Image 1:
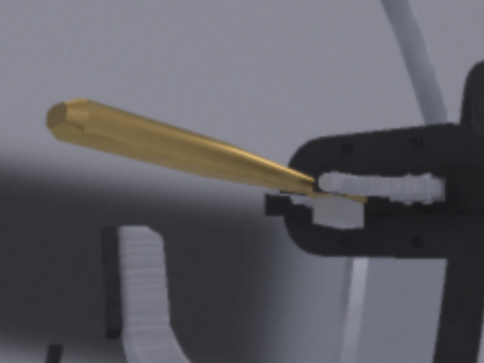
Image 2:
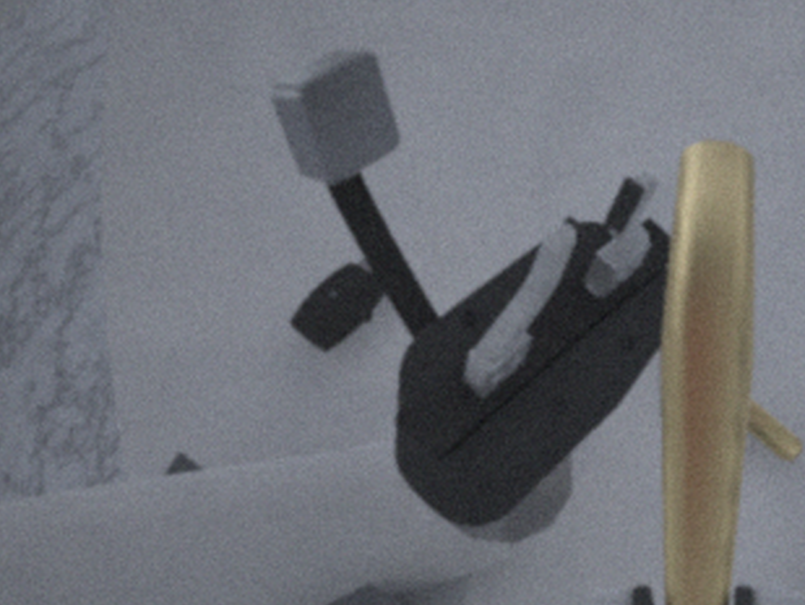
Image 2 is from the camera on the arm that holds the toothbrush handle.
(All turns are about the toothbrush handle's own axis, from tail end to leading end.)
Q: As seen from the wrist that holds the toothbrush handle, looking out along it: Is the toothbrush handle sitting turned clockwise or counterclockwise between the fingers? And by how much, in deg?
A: 4° clockwise
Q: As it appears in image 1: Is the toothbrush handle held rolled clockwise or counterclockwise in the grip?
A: Counterclockwise
